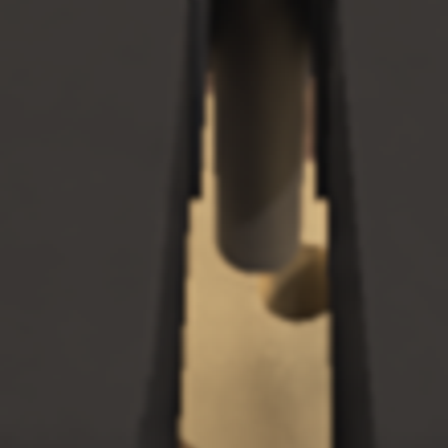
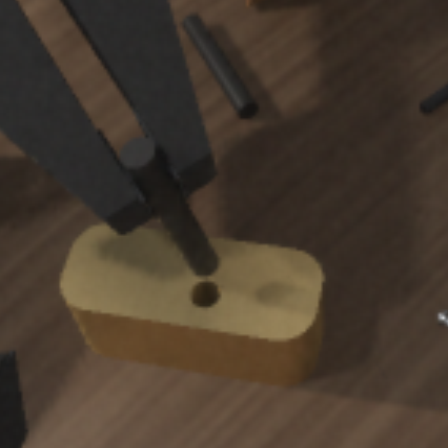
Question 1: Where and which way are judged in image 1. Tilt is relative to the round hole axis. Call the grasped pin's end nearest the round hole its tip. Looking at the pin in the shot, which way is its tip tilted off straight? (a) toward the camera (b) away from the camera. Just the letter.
b
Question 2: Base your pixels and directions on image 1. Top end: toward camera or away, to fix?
away
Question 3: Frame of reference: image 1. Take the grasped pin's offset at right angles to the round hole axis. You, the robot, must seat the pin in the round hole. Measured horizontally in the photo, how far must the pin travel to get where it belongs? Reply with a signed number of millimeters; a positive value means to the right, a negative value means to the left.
+2.1 mm
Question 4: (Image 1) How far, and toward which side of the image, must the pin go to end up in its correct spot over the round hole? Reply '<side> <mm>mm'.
right 2.1mm
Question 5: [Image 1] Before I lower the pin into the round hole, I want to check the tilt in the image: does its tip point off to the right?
No
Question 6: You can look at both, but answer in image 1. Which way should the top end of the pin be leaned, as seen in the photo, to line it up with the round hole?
Left
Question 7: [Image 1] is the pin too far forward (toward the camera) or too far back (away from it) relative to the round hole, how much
too far forward, 0.8 mm
